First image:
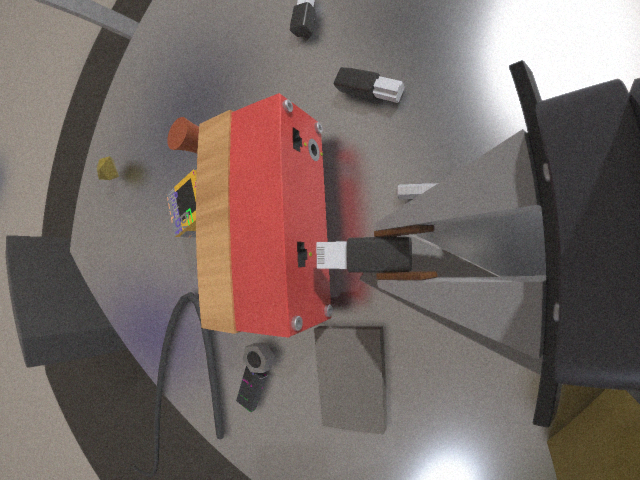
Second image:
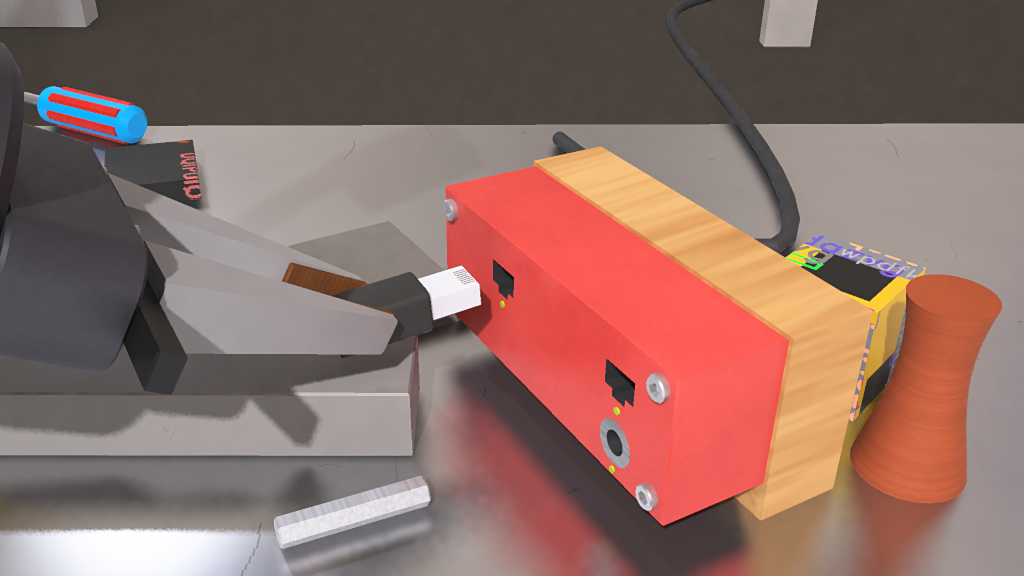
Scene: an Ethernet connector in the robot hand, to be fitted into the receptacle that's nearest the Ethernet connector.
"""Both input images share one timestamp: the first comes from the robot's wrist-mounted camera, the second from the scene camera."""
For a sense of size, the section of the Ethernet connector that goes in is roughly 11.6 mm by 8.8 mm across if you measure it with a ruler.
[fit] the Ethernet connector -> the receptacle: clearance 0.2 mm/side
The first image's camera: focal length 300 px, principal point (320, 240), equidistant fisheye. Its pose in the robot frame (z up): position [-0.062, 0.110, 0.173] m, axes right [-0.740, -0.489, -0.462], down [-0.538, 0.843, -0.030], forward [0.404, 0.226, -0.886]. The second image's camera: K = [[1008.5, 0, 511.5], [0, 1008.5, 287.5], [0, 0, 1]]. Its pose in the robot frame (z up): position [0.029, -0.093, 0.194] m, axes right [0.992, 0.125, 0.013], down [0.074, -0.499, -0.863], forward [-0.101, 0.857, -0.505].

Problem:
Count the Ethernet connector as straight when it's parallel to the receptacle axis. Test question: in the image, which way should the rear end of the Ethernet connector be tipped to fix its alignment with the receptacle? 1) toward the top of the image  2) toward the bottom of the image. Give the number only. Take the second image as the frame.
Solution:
1

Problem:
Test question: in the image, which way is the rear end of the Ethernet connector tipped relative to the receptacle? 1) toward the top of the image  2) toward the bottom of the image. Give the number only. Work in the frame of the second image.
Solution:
2

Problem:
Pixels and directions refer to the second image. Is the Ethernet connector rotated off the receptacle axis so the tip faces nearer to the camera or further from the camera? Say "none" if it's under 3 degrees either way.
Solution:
Nearer

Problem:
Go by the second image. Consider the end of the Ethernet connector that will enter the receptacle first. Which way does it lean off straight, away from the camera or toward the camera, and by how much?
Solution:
Toward the camera, 5°
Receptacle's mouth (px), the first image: (301, 254)
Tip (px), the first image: (319, 255)
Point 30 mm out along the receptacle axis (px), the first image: (362, 250)
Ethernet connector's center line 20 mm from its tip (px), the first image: (362, 254)
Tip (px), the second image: (471, 284)
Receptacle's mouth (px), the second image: (503, 278)
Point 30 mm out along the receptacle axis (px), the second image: (405, 304)
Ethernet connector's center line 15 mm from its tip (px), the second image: (422, 300)
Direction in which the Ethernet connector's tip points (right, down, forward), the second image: [0.89, -0.29, 0.36]
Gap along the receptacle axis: 10 mm
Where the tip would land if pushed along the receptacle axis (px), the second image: (501, 276)
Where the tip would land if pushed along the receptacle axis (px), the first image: (301, 256)
